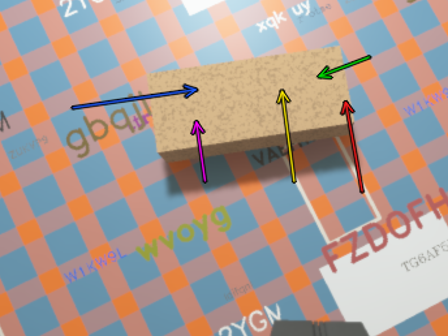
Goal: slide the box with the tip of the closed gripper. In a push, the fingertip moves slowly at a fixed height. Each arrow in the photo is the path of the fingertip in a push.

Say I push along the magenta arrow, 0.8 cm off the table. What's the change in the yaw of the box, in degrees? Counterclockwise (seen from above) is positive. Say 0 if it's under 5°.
-24
